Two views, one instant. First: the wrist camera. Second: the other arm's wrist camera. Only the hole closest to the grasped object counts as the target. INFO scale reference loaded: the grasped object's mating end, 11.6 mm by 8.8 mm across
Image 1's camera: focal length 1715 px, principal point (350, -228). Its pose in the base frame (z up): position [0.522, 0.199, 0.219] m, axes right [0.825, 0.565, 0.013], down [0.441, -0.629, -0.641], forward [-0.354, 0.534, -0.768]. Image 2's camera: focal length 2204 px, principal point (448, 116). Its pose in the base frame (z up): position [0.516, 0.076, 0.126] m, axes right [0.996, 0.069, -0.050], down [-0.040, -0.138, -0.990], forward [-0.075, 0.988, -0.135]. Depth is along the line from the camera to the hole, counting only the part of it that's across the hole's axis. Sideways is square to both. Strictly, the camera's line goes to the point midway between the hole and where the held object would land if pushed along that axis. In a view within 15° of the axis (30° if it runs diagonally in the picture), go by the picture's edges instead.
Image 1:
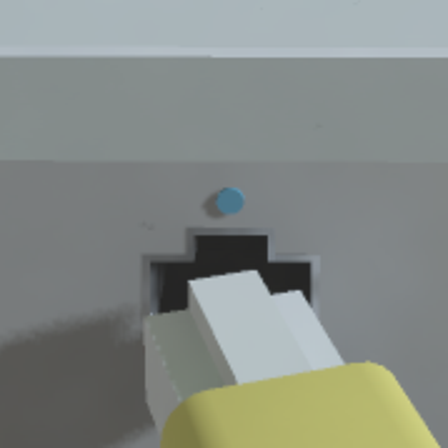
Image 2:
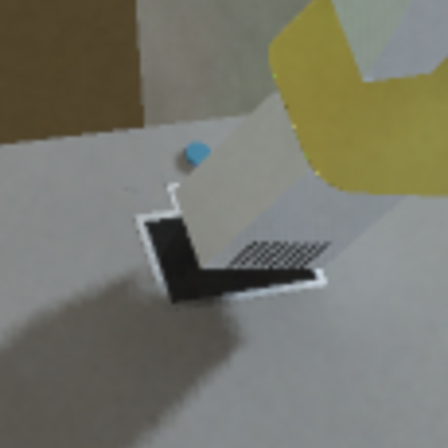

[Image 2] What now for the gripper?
Tilt the grasped object's tail end 12° to the left and 13° toward the viewer, pivoting on its tip. Shift the grasped object 1 mm away from the viewer. Then push it straight in.
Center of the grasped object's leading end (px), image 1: (222, 343)
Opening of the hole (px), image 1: (231, 304)
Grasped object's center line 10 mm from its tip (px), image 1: (260, 418)
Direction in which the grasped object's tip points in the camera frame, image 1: [-0.32, -0.20, 0.93]
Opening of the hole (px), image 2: (231, 251)
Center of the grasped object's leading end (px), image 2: (246, 232)
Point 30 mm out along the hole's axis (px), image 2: (367, 25)
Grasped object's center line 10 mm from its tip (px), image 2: (325, 159)
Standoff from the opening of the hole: 4 mm
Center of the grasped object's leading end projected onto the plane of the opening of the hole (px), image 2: (229, 259)
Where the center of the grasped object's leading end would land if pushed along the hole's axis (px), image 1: (226, 313)

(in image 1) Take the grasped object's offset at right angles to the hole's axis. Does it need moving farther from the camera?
No.

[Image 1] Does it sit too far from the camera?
Yes.
